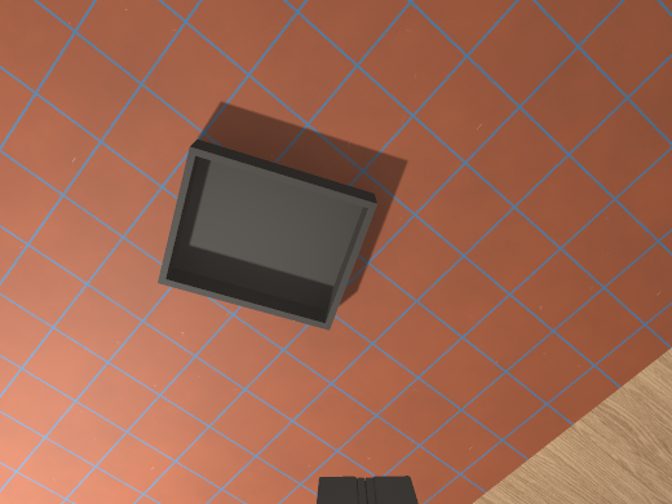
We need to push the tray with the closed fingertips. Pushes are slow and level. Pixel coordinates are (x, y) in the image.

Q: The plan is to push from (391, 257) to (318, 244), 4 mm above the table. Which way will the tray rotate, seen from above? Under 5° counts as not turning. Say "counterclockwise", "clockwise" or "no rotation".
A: no rotation
